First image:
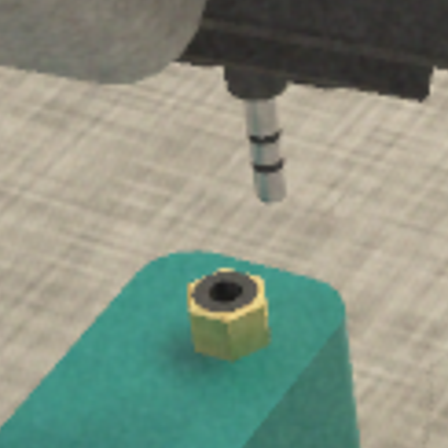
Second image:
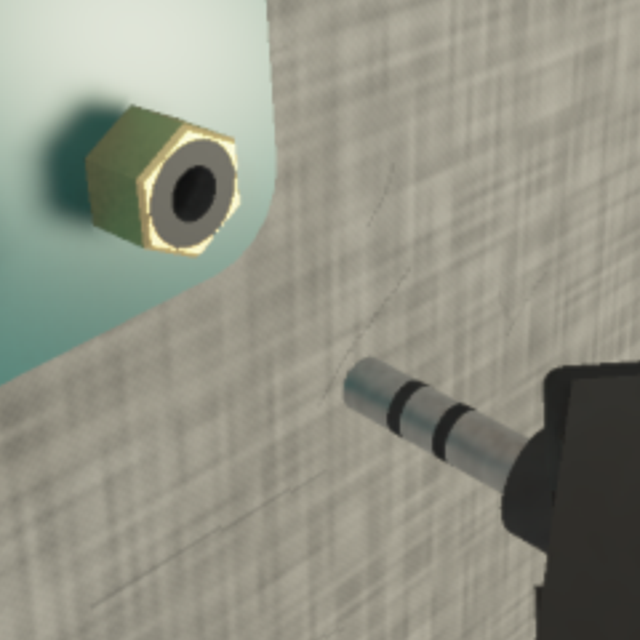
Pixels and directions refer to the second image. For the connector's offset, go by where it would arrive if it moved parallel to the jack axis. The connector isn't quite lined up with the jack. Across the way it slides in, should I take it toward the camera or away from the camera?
toward
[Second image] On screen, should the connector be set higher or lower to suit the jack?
higher
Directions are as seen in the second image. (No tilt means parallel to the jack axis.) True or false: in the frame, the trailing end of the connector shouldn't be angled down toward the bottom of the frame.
True
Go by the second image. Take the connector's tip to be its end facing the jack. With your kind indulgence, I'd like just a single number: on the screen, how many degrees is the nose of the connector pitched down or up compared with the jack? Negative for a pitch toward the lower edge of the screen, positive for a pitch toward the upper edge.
+2°
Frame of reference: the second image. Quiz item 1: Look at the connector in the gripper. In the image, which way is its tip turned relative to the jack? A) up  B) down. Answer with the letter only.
A
